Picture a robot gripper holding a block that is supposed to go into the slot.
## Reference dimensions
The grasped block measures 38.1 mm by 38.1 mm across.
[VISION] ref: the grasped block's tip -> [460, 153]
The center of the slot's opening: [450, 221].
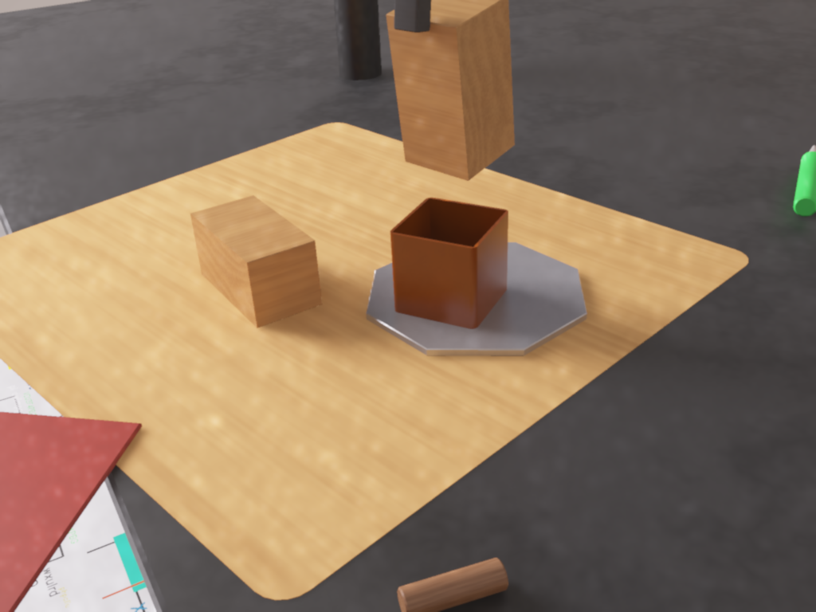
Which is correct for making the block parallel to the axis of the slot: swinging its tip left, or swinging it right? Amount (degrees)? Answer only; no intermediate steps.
left, 3.7 deg

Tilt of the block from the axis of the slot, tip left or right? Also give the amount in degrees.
right, 3.7 deg

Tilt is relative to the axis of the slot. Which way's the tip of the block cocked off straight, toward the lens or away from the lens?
Away

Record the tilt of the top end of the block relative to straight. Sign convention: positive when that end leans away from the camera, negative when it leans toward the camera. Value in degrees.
-7.8°

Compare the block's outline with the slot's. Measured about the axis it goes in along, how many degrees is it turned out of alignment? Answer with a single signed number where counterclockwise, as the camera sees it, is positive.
-13.3 degrees

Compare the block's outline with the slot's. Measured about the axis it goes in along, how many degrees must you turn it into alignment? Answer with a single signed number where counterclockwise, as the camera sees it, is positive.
+13.3 degrees

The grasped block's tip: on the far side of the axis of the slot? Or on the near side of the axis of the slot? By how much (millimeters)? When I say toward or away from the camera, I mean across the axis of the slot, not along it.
far side, 11.3 mm

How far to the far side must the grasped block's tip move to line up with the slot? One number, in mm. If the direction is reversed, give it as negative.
-11.3

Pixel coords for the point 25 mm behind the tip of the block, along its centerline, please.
[456, 106]

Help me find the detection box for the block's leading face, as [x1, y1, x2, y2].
[406, 129, 513, 181]

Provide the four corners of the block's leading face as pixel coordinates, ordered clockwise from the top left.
[406, 162], [452, 129], [513, 145], [468, 181]

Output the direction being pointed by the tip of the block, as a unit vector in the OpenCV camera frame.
[0.11, 0.77, 0.63]

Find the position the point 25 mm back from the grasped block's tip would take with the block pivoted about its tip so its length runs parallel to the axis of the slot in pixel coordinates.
[459, 103]

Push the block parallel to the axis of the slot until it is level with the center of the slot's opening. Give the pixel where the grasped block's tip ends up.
[460, 211]

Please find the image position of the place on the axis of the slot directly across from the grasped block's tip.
[449, 163]

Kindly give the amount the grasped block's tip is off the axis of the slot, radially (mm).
12.5 mm
